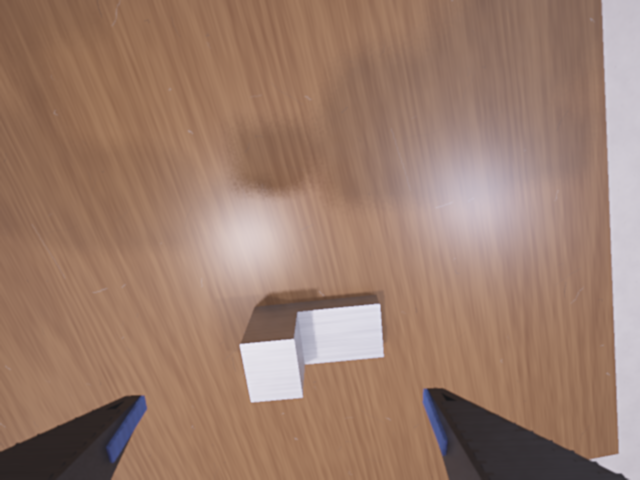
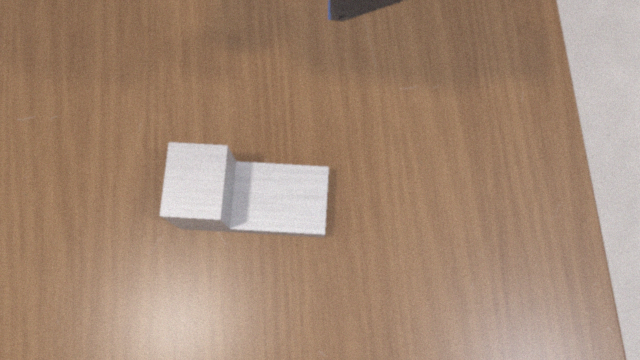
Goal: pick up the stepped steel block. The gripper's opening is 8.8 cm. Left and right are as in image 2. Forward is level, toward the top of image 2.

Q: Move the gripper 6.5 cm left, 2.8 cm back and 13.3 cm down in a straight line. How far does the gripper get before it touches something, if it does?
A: About 12.4 cm
